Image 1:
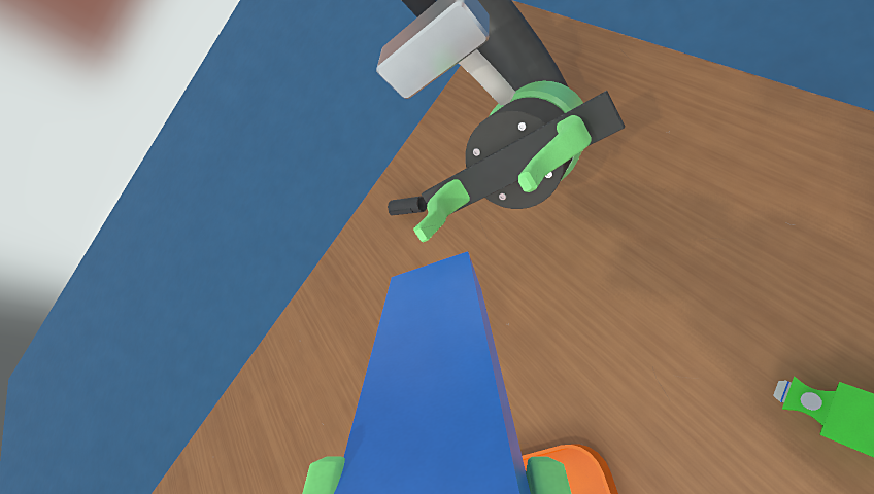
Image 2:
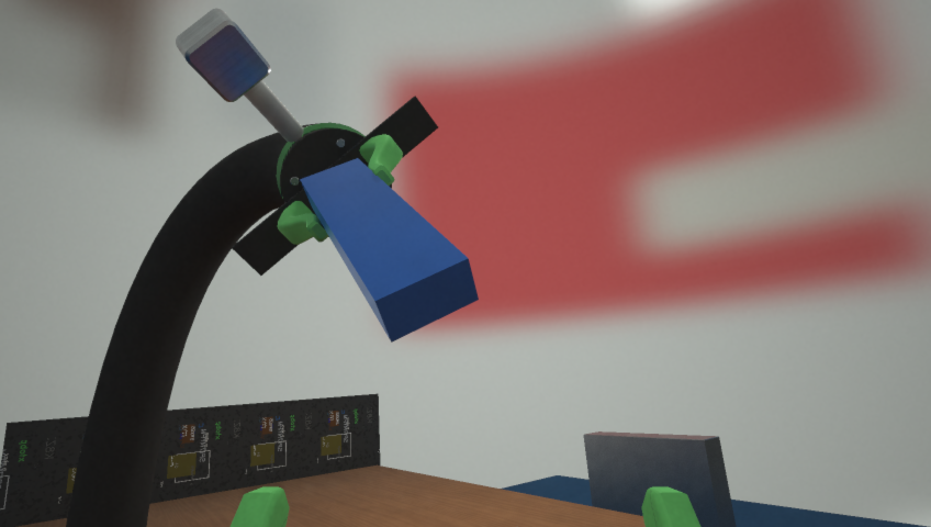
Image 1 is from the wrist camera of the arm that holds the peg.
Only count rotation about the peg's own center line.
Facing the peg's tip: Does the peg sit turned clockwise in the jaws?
Yes
